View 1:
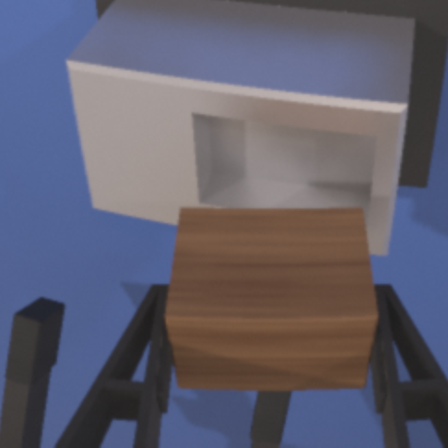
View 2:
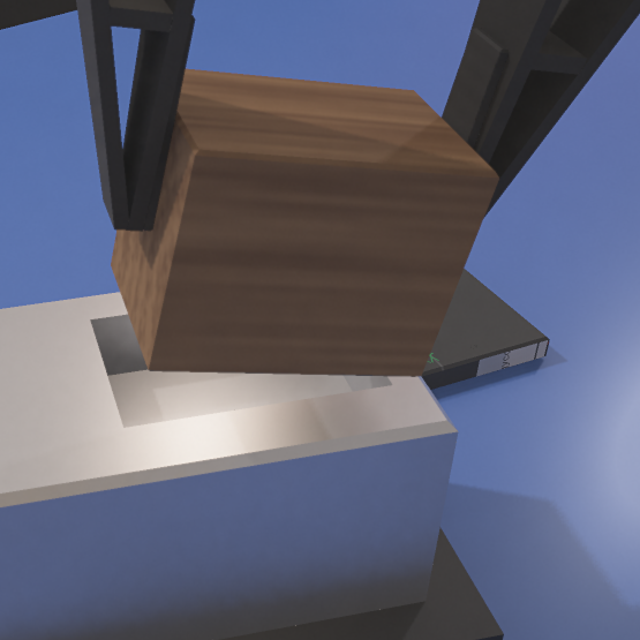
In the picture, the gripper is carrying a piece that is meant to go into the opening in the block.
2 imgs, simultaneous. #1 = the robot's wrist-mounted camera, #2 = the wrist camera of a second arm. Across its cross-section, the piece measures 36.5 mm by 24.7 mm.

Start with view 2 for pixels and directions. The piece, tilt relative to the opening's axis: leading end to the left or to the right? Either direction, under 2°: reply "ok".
Left
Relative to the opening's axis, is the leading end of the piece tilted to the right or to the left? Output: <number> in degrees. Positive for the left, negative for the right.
11
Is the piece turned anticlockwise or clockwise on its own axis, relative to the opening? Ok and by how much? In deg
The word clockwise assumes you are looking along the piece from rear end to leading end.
0°
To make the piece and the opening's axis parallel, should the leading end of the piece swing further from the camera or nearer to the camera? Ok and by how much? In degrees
Further, 4°
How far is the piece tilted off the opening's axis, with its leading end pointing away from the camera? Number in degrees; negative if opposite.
-4
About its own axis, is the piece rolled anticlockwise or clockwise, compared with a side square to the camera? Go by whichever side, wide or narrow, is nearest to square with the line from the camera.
Anticlockwise
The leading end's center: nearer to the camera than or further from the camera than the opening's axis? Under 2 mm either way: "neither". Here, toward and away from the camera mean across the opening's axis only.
Nearer
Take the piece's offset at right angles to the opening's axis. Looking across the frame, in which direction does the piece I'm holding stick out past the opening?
To the right.
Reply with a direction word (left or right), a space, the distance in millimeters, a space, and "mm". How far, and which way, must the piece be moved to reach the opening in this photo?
left 3.4 mm
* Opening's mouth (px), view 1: [282, 173]
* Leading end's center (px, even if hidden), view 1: [271, 247]
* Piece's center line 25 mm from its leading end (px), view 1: [271, 342]
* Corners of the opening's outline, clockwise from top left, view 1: [191, 112], [377, 136], [367, 227], [198, 203]
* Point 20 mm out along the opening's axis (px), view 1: [261, 239]
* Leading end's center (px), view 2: [260, 322]
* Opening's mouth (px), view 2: [234, 350]
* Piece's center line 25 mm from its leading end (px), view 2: [309, 147]
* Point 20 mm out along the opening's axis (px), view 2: [237, 231]
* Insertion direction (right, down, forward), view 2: [0.04, 0.78, 0.63]
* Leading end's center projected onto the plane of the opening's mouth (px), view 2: [256, 394]
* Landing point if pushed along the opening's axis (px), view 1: [283, 208]
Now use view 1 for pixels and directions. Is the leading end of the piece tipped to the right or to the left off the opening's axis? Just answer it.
Left
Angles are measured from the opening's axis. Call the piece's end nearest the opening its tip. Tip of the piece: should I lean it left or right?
Right.
